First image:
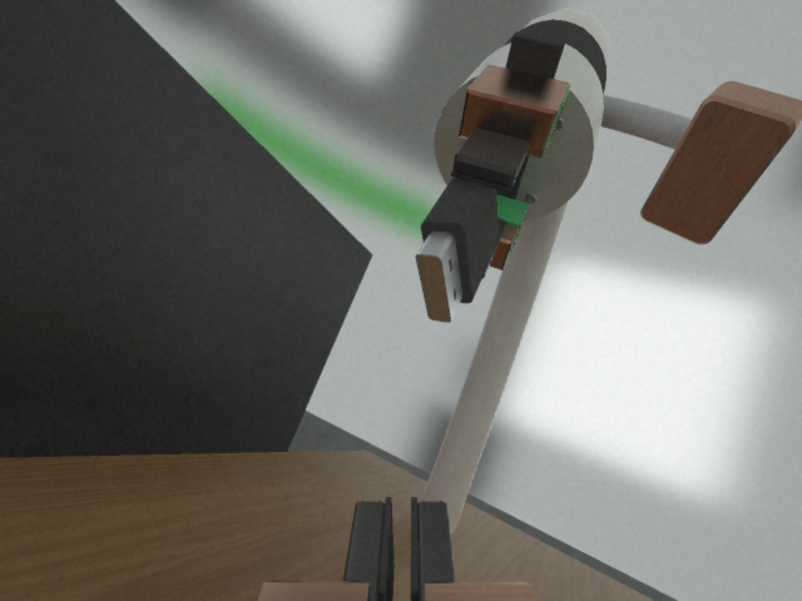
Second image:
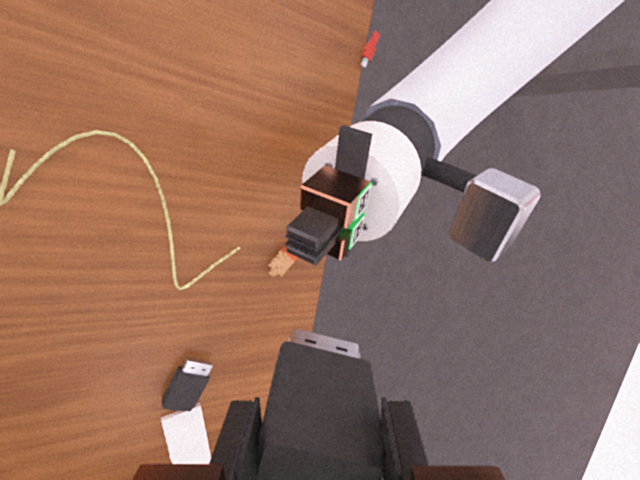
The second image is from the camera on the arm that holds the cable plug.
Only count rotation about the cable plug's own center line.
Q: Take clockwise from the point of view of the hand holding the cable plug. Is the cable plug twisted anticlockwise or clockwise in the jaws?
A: Clockwise
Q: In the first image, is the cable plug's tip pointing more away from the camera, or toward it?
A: Toward
